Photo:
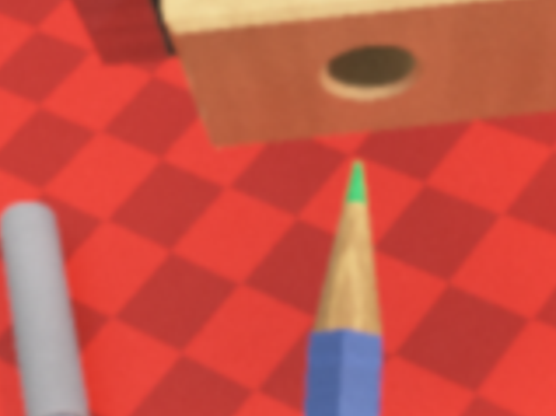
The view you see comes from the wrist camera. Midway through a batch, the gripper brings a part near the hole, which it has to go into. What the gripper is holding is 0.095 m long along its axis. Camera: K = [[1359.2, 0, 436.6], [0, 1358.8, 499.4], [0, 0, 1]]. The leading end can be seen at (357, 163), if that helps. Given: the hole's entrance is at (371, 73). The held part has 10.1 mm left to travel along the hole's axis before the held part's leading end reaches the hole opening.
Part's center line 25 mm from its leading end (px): (344, 386)
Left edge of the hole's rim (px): (327, 77)
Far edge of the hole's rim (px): (374, 95)
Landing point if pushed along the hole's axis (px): (348, 78)
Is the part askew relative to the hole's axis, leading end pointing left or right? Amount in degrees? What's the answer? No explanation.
Right, 9°
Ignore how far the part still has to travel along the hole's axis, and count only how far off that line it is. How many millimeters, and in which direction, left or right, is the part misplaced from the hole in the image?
2.6 mm, left
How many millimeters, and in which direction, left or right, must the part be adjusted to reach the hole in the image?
2.6 mm, right
